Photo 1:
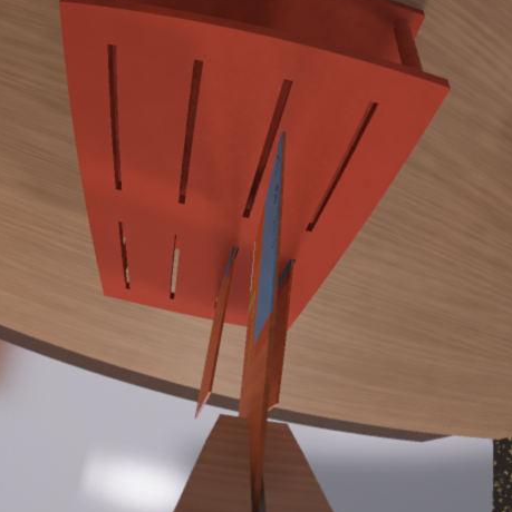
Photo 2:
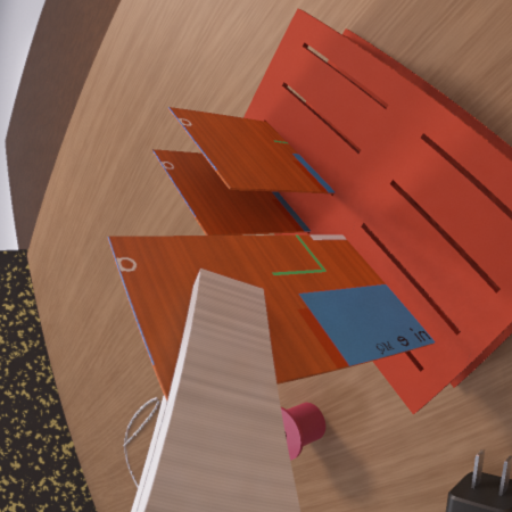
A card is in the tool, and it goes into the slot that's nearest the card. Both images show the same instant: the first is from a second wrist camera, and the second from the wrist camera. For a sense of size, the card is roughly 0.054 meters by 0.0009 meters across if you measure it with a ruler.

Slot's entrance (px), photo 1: [263, 159]
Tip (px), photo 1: [267, 198]
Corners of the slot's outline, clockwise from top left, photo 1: [283, 79], [292, 81], [248, 217], [242, 216]
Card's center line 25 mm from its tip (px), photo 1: [260, 293]
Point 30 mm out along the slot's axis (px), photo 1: [249, 255]
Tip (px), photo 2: [385, 284]
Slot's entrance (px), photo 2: [408, 276]
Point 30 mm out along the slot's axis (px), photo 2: [358, 286]
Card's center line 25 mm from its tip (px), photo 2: [330, 291]
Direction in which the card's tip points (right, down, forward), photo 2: [0.84, 0.00, 0.54]
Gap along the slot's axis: 12.7 mm
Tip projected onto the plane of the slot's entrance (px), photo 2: [405, 280]
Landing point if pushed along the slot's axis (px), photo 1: [272, 161]
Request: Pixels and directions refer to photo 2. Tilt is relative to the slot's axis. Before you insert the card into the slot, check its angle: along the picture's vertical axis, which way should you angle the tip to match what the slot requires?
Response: Up
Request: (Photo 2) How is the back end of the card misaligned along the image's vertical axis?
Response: Tilted up
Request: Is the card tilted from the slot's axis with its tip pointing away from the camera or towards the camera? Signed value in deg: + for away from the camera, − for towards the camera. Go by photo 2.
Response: -7
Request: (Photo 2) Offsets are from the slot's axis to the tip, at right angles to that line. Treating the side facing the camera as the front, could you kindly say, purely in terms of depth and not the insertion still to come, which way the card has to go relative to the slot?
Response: Toward the front
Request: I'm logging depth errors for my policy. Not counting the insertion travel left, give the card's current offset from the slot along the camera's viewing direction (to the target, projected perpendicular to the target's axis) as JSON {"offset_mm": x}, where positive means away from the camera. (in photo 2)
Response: {"offset_mm": 1.9}
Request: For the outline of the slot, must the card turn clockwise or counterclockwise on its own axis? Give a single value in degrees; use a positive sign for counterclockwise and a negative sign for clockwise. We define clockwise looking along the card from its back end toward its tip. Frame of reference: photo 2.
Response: -5
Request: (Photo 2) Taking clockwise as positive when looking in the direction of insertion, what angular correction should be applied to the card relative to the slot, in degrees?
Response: 5°
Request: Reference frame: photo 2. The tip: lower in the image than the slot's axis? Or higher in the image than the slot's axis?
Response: Lower
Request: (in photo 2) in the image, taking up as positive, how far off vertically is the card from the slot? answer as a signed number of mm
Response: -1.4 mm
